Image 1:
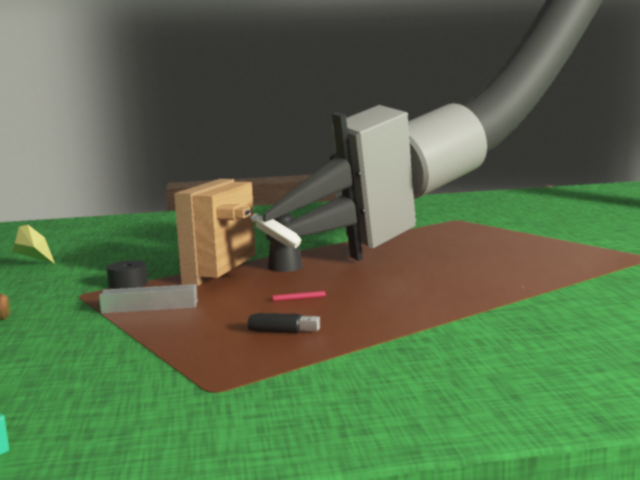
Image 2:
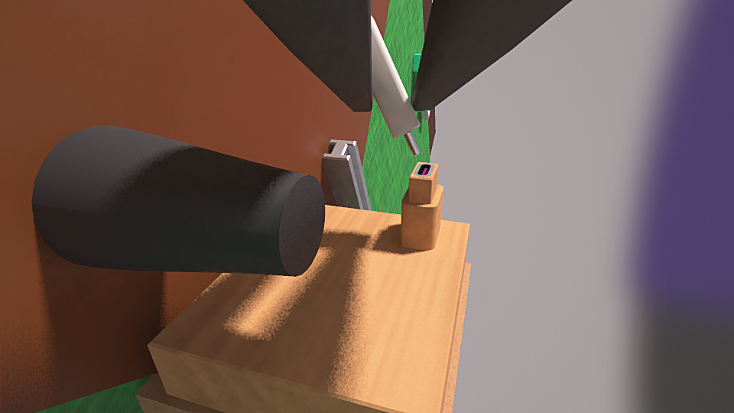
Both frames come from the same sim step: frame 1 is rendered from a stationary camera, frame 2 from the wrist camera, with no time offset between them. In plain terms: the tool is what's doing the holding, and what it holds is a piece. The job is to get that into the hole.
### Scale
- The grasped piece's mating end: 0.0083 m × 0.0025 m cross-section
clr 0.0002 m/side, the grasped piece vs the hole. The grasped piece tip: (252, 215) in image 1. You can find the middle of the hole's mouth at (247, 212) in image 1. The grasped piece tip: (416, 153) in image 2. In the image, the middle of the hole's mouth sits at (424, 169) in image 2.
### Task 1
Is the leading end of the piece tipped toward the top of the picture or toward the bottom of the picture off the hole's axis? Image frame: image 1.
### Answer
Up
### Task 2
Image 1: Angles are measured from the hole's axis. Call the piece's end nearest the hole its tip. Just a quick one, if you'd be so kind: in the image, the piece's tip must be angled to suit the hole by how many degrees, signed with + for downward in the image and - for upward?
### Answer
+28°
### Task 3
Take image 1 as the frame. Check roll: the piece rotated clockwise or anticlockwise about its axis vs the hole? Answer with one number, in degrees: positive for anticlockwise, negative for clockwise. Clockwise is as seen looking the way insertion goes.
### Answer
17
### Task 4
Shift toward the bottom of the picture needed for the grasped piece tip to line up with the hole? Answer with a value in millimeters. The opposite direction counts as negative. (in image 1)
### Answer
-2
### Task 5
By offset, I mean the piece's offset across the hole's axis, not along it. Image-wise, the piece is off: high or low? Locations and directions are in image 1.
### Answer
Low
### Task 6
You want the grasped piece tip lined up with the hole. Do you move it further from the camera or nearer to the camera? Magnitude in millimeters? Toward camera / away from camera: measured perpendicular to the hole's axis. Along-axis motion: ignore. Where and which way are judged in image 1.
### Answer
0 mm
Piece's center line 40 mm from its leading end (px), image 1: (294, 241)
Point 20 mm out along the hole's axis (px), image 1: (270, 213)
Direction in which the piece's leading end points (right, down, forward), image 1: [-0.82, -0.50, 0.26]
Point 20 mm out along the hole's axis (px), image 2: (427, 101)
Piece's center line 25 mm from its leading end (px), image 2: (379, 72)
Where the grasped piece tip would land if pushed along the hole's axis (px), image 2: (415, 168)
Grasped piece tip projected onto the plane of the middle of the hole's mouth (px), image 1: (247, 215)
